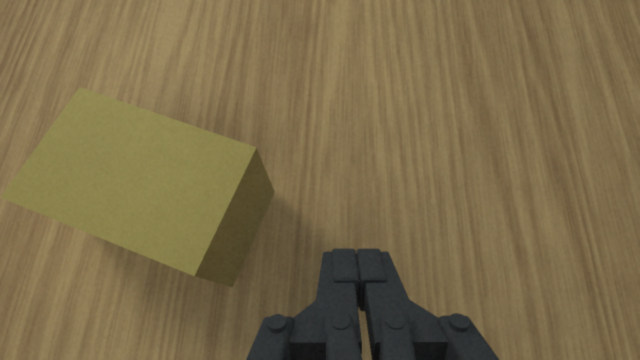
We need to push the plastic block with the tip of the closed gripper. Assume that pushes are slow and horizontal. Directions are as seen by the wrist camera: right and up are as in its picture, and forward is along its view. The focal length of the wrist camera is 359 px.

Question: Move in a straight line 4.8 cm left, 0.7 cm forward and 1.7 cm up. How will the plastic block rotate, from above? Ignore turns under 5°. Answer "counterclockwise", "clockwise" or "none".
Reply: none
